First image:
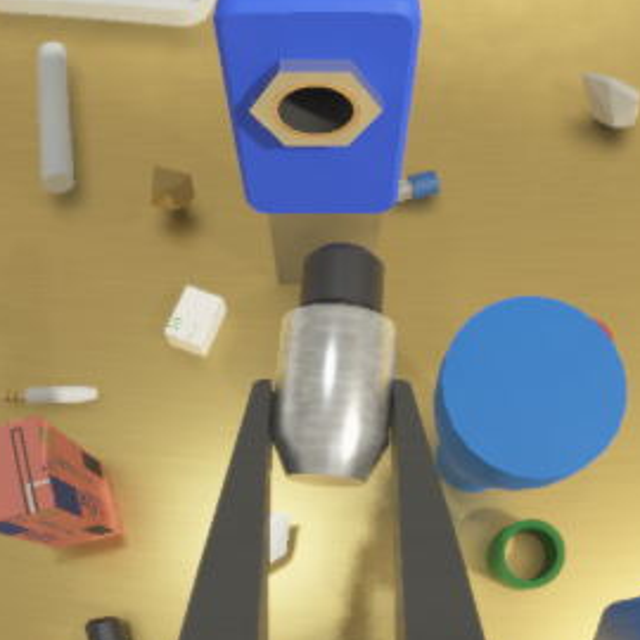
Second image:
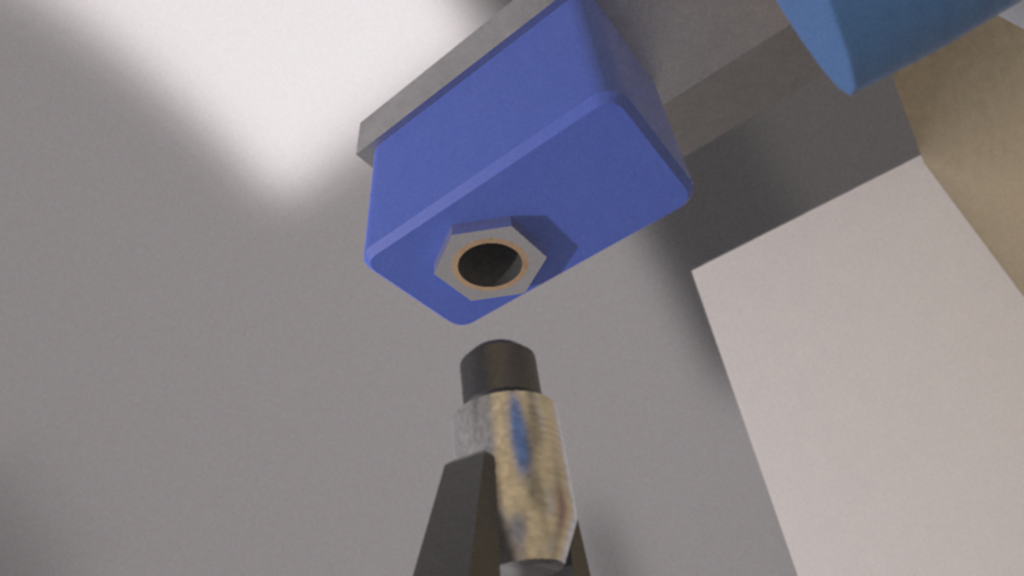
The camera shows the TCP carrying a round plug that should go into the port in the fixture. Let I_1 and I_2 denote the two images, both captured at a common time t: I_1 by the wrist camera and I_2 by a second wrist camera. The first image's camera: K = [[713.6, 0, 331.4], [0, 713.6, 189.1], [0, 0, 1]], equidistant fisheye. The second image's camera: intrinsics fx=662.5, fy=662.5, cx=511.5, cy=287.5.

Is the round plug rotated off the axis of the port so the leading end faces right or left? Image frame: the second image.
Left

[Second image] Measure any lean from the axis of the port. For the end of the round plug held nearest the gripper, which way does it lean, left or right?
right

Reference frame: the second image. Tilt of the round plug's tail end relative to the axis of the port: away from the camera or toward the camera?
Away

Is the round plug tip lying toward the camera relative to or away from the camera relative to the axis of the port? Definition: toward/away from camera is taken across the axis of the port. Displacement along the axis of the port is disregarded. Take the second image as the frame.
Toward

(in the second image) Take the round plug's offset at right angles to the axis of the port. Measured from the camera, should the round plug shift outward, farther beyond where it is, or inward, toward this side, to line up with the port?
Outward
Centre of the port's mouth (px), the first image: [315, 111]
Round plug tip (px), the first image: [344, 256]
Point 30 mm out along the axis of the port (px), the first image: [313, 241]
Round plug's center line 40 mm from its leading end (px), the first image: [326, 472]
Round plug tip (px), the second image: [496, 353]
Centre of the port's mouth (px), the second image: [490, 265]
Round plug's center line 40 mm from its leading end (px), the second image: [523, 561]
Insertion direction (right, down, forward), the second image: [-0.07, -0.75, 0.65]
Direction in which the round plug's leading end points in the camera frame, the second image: [-0.12, -0.79, 0.60]
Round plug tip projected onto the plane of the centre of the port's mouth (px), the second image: [489, 244]
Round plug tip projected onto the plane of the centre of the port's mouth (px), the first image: [343, 124]

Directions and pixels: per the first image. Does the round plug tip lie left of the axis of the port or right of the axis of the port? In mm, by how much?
Right, 6 mm

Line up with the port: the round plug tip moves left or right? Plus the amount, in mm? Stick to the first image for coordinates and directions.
Left, 6 mm
